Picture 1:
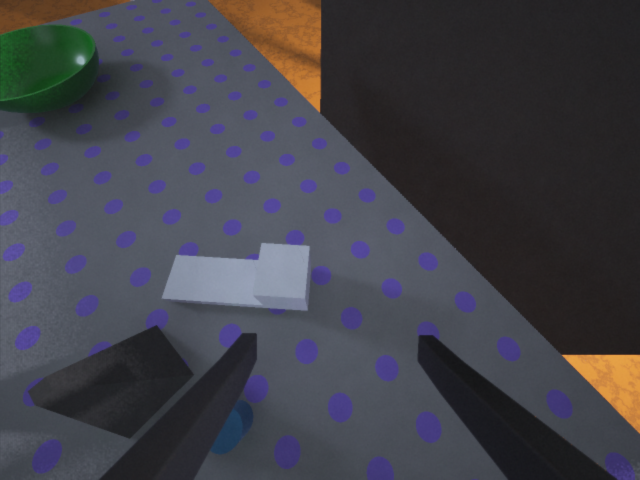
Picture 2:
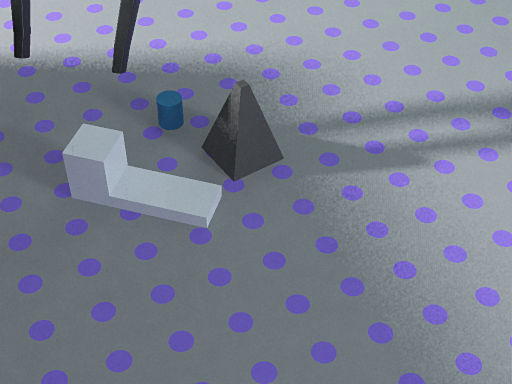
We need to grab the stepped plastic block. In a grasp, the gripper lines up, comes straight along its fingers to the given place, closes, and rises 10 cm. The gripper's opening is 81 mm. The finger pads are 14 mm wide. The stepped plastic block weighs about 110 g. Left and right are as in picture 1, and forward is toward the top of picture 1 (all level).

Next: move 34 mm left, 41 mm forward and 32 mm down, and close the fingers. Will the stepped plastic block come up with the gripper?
No

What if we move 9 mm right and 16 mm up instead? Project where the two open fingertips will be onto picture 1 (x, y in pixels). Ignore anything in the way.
(269, 345) and (451, 347)

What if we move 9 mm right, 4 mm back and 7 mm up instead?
(271, 356) and (443, 358)
